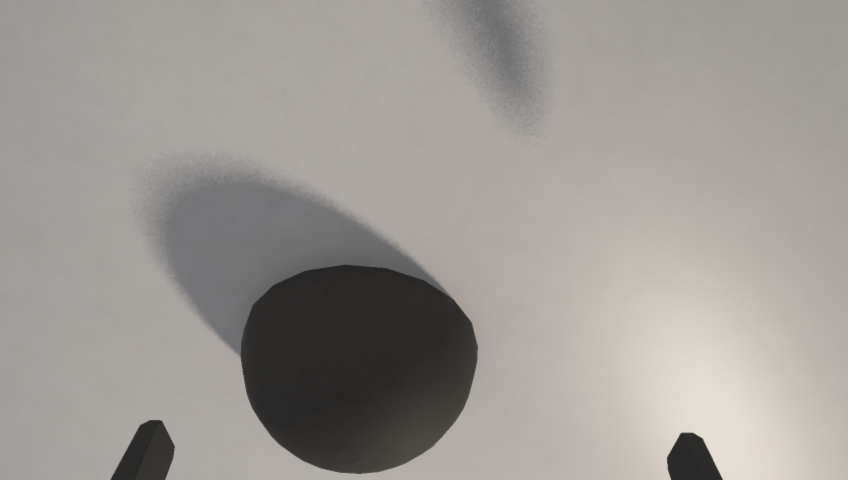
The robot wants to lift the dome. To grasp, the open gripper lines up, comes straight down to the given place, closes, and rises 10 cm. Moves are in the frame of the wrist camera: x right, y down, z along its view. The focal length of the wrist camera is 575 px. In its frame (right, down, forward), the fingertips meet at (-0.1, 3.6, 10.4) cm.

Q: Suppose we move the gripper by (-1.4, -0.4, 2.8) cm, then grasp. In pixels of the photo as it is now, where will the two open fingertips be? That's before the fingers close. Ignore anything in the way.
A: (162, 375) and (560, 384)

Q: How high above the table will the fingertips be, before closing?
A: 0.9 cm

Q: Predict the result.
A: It's held firmly, and lifts cleanly.
